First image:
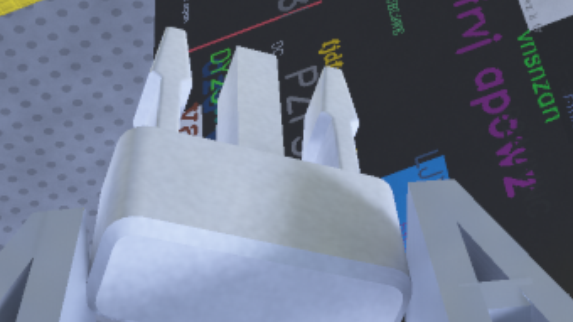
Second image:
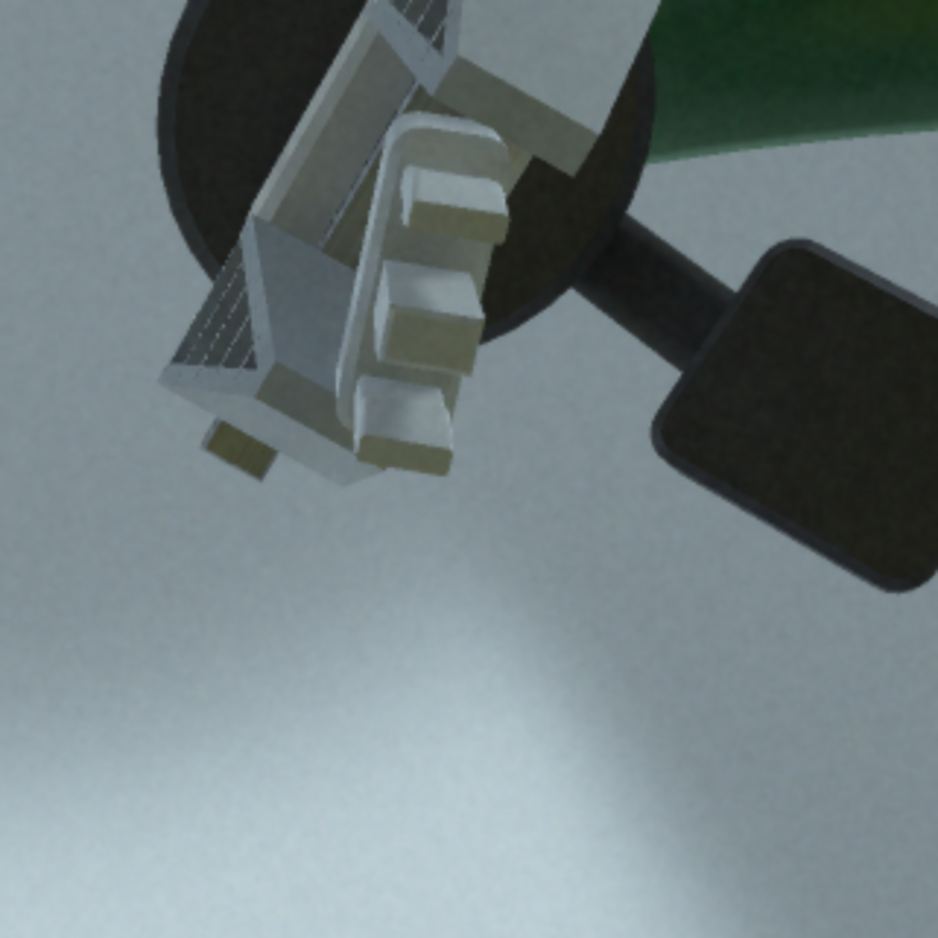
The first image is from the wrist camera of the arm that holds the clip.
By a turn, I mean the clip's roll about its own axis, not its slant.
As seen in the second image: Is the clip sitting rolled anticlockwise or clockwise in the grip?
anticlockwise
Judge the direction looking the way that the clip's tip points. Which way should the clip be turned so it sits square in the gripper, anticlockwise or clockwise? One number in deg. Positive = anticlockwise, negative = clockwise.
19
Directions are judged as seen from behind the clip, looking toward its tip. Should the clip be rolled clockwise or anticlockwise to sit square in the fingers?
anticlockwise
